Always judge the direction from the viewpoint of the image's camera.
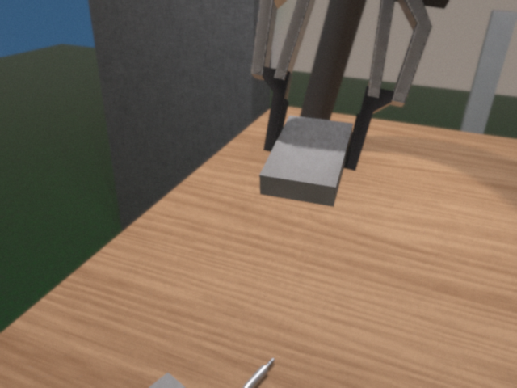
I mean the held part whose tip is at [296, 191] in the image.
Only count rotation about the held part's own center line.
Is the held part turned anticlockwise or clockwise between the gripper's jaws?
Anticlockwise
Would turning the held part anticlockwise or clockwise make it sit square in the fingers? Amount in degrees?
Clockwise, 5°
